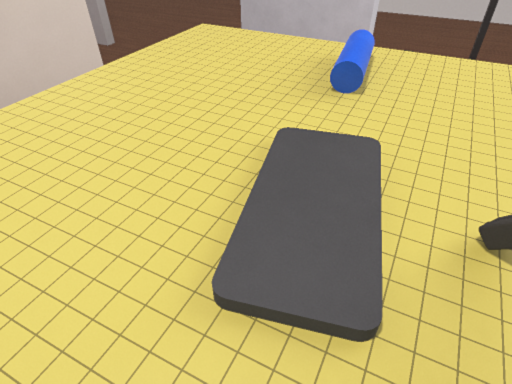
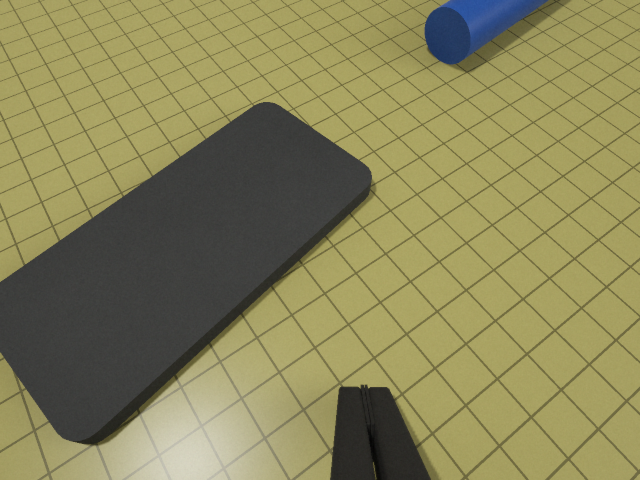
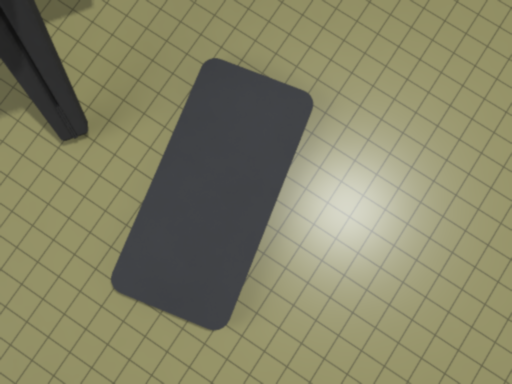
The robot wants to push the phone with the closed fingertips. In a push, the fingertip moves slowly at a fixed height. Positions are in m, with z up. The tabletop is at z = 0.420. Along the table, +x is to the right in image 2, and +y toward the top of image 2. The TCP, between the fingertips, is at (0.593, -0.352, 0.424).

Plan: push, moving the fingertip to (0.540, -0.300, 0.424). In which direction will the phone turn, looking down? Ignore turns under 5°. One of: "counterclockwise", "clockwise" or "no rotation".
no rotation

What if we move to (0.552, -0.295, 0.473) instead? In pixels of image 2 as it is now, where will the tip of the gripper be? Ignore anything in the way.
(227, 162)

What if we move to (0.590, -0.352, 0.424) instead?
(355, 401)

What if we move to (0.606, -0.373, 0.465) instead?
(445, 468)

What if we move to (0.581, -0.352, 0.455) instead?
(326, 378)
